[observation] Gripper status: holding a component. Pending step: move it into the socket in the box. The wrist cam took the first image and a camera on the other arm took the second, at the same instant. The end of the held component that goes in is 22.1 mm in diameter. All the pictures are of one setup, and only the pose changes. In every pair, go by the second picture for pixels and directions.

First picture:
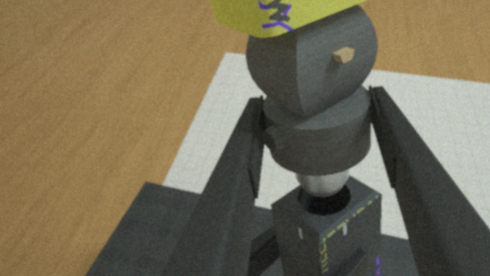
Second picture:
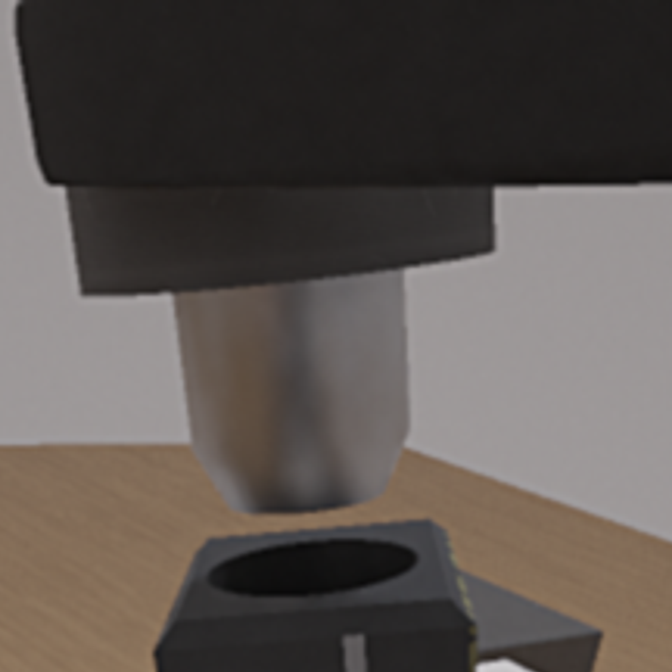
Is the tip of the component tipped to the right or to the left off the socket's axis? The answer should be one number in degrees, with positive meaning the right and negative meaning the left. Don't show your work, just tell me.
0.0
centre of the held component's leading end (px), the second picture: [306, 496]
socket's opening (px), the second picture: [312, 566]
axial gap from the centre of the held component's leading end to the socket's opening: 7.2 mm

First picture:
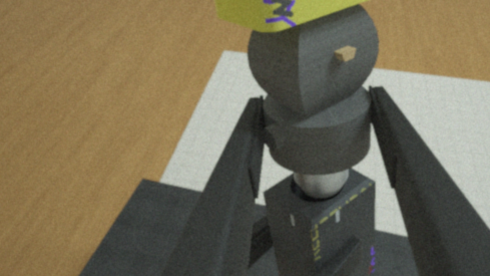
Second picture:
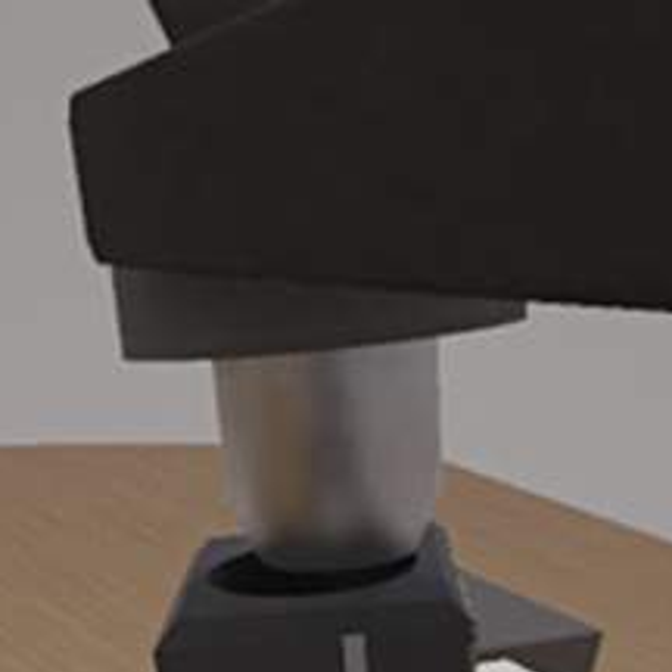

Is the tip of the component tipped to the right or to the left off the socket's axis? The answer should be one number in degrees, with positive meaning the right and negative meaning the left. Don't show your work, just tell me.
0.0
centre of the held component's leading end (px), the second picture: [339, 551]
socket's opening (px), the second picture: [312, 566]
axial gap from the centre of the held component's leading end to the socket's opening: 1.3 mm

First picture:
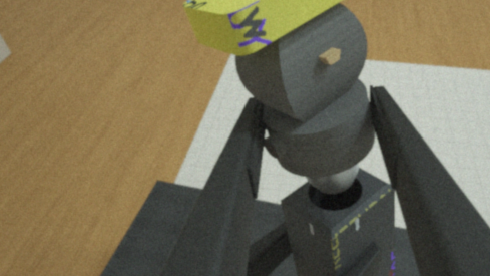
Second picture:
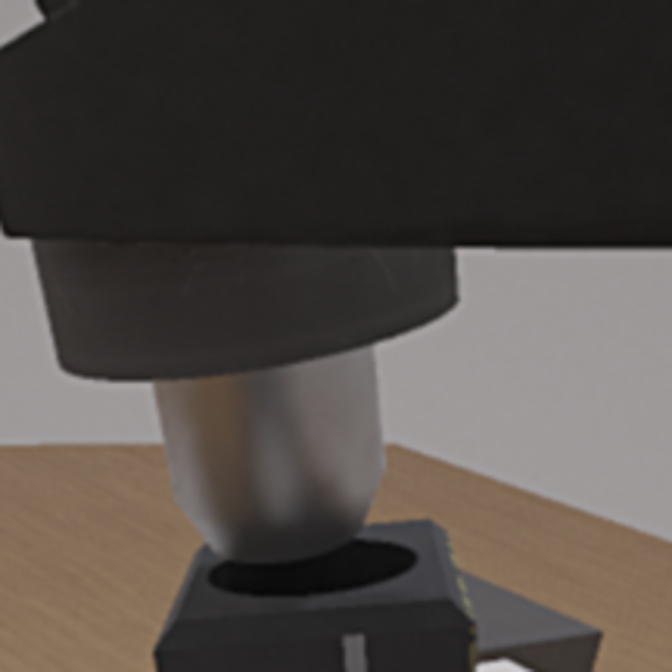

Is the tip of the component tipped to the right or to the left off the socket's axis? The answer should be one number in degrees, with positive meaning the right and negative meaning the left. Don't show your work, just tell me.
3.0
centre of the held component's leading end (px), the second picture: [287, 533]
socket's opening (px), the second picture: [312, 566]
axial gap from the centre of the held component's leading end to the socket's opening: 3.0 mm
